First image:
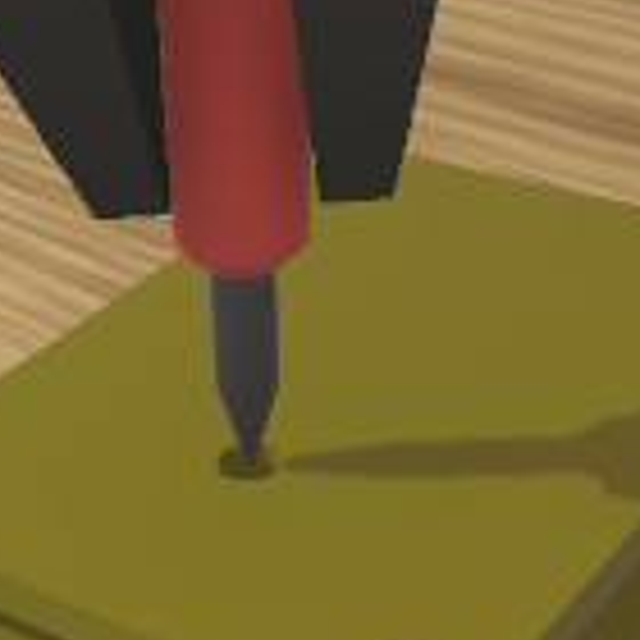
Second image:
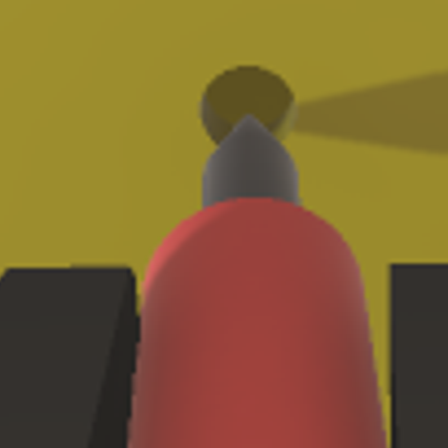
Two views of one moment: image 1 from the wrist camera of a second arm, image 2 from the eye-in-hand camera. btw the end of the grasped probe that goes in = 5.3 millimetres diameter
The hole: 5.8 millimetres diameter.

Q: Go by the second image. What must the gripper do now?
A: Tilt the grasped probe's back end 2.1° to the left, pivoting on its tip. Shift the grasped probe 0.6 mm toward the viewer. Then push it straight in.

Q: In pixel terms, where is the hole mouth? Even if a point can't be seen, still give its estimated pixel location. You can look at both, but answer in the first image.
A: (250, 461)

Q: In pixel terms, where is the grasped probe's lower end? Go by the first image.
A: (250, 463)

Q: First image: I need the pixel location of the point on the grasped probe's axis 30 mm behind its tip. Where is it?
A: (237, 127)

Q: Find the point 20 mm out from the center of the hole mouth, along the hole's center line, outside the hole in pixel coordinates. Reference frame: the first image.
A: (232, 246)

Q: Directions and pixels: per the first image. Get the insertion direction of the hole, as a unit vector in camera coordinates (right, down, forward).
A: [0.09, 0.83, 0.55]

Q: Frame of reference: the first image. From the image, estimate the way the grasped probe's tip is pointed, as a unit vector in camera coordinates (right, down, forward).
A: [0.05, 0.83, 0.55]

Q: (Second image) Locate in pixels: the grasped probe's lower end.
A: (248, 121)

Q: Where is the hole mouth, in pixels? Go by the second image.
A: (248, 110)

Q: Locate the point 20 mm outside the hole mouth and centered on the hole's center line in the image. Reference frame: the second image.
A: (237, 275)

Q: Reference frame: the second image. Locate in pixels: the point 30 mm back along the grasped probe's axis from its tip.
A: (256, 402)

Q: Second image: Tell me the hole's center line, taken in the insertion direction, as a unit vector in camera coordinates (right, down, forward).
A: [0.00, -0.26, 0.96]

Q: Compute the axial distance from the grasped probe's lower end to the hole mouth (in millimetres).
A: 0.2 mm

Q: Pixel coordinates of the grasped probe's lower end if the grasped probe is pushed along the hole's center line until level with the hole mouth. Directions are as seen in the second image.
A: (248, 119)

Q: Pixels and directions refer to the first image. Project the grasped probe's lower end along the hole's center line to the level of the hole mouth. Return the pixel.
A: (250, 465)

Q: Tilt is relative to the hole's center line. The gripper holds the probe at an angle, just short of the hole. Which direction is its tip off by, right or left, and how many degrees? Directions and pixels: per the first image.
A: Left, 2.1 degrees
